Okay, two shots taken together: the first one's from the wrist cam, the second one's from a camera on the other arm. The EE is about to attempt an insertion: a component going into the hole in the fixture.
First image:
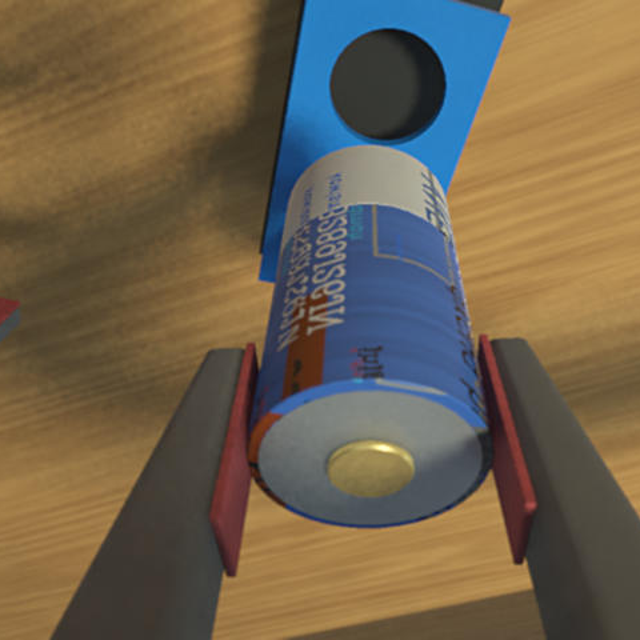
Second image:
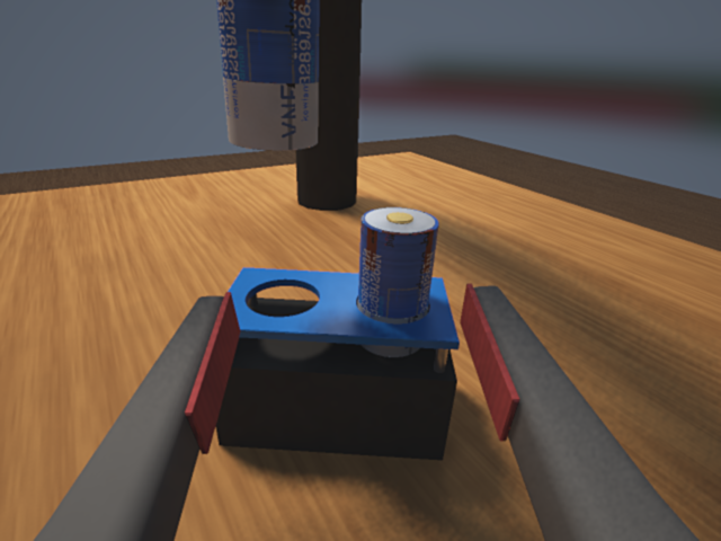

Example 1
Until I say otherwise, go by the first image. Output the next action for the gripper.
Shift the component 0.78 cm to the right and 0.10 cm away from the viewer. Then push it straight in.
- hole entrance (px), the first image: (387, 90)
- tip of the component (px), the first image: (367, 218)
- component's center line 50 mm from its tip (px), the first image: (369, 402)
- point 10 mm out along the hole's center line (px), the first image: (389, 103)
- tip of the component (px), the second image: (274, 141)
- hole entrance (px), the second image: (283, 296)
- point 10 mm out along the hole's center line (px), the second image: (282, 278)
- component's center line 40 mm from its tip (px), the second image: (269, 18)
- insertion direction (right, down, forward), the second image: [-0.03, 0.88, 0.47]
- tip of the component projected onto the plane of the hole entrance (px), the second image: (283, 305)
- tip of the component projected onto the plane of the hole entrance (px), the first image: (361, 90)
